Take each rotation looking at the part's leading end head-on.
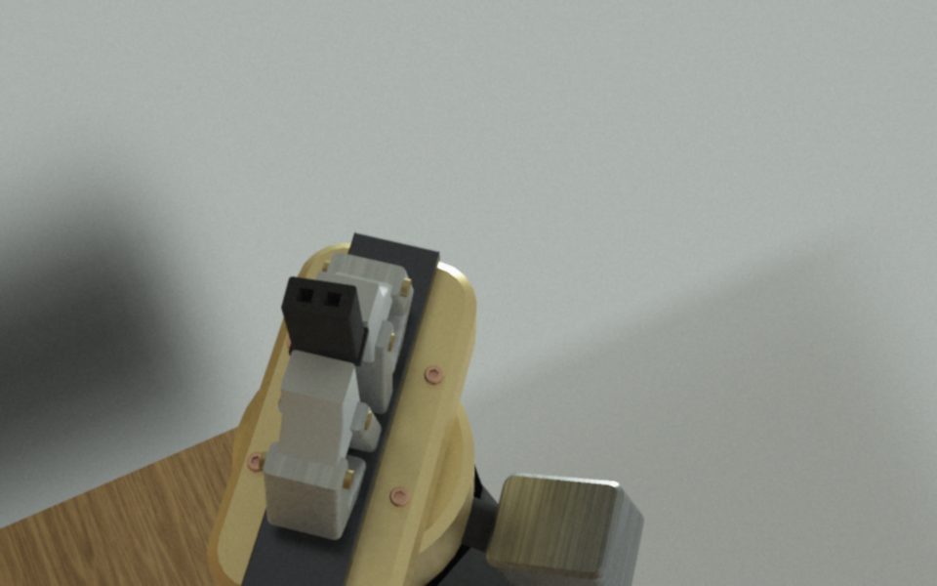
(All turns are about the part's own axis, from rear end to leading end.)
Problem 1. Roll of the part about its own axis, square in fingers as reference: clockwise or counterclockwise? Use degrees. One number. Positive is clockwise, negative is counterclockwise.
-4

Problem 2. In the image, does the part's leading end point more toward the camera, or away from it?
toward
